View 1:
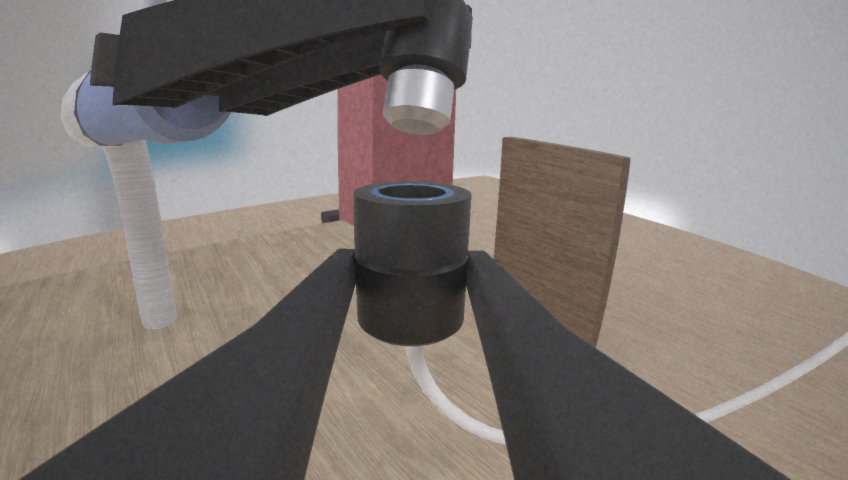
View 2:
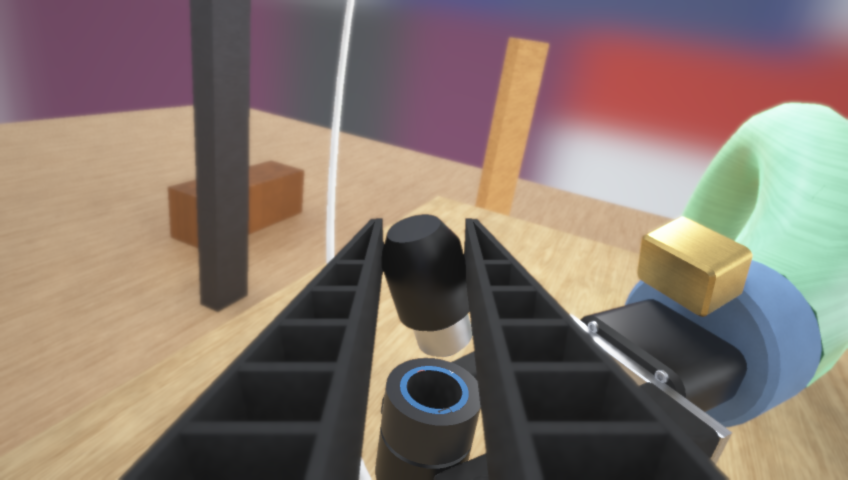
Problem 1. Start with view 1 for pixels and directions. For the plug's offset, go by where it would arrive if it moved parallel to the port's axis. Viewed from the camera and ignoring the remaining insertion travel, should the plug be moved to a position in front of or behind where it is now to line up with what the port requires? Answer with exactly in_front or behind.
behind
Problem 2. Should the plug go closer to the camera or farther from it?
Farther
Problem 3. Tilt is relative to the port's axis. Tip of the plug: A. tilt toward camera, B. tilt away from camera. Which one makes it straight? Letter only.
B
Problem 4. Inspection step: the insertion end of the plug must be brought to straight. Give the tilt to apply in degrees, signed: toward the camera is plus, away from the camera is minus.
-21°
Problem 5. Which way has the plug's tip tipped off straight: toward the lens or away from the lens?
Toward the lens, by 21°.
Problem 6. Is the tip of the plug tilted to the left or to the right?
The tip is tilted to the left.
